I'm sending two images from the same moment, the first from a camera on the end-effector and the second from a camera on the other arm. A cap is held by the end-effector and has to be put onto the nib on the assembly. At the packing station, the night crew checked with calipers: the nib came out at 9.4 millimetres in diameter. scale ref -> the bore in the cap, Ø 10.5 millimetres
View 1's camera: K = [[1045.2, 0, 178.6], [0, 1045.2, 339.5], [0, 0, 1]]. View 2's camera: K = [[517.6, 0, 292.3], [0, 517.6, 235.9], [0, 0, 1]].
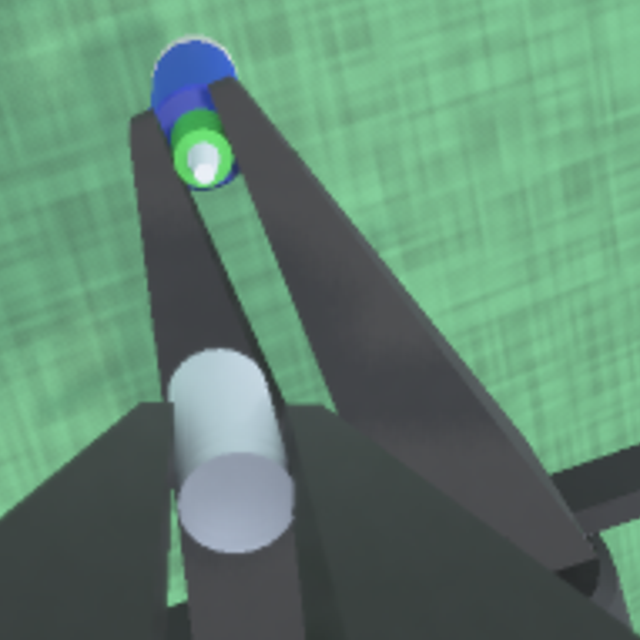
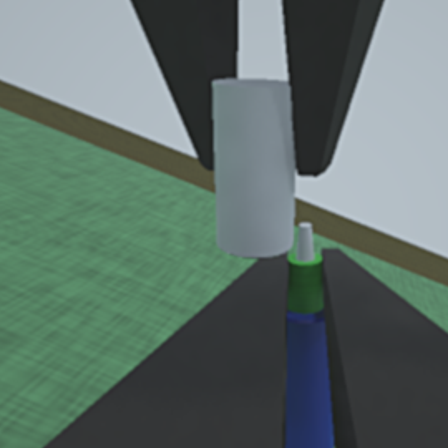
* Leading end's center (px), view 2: (255, 243)
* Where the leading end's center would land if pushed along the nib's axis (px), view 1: (215, 374)
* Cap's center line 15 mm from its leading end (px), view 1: (227, 445)
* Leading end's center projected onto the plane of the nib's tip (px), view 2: (256, 273)
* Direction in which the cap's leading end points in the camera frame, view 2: [-0.03, 0.93, 0.37]

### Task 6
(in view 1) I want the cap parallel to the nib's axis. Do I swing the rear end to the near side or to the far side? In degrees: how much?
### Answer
1 degree to the near side
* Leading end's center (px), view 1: (217, 392)
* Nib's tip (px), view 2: (305, 224)
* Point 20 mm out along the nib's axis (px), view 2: (305, 141)
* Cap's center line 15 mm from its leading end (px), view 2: (255, 163)
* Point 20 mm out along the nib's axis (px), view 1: (209, 214)
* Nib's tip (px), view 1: (204, 173)

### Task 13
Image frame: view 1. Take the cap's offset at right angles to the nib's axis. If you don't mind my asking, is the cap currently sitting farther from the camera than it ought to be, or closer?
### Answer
farther

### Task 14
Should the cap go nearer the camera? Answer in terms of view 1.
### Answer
Yes
